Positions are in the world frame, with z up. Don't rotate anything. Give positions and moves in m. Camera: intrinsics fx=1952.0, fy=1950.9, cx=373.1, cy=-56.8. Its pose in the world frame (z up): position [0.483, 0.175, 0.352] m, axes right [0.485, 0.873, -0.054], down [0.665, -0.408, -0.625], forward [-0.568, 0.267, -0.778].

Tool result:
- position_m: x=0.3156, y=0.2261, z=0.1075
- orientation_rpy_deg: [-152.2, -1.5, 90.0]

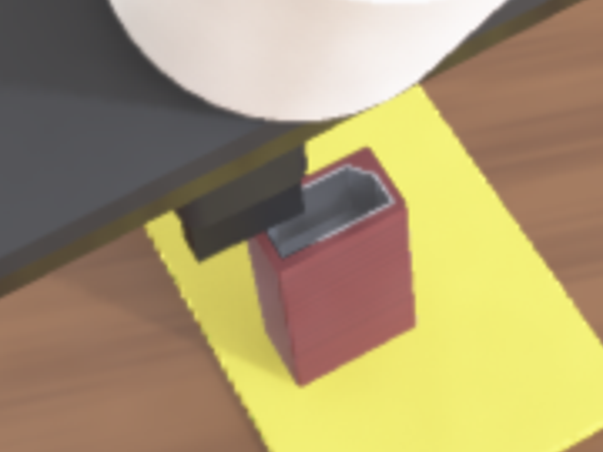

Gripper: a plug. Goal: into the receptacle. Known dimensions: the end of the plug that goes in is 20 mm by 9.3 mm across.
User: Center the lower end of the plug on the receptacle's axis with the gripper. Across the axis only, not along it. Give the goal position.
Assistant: x=0.3207, y=0.2394, z=0.1075
